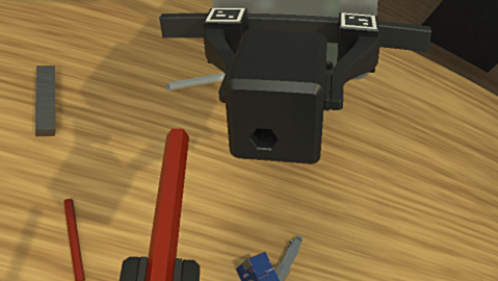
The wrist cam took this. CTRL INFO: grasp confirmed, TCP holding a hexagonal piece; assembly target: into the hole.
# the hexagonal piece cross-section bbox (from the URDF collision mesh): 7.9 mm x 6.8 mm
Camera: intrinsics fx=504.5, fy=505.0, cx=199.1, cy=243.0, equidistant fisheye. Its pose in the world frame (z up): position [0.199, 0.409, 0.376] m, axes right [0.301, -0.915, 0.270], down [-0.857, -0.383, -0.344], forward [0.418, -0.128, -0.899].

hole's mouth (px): [264, 139]
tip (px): [177, 136]
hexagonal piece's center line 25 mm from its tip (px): [170, 189]
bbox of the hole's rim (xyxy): [251, 129, 276, 149]
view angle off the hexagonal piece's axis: 41°
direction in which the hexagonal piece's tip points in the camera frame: [0.06, -0.80, 0.60]
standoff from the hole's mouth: 1.8 mm
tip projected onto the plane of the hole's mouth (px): [179, 133]
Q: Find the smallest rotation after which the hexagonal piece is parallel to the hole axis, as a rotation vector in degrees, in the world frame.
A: [-3, 0, -10]
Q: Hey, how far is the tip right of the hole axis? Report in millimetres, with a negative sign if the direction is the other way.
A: -27.9
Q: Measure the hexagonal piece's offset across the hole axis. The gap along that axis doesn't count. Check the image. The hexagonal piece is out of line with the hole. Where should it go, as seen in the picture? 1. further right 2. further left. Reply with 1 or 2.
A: 1
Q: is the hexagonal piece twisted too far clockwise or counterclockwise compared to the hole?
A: clockwise
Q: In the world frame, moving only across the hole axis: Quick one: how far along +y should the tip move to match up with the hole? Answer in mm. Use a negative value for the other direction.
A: -26.5
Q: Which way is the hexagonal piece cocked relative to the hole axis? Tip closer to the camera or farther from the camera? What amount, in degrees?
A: 2° closer
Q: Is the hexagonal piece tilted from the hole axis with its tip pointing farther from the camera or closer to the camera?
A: closer
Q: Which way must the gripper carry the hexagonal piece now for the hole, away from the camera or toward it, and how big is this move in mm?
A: Toward the camera, 8.8 mm.
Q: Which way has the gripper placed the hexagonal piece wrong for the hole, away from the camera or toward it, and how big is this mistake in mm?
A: Away from the camera, 8.8 mm.
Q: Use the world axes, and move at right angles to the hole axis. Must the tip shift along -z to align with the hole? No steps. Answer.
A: no
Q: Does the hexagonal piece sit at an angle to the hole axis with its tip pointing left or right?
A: left
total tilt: 10°
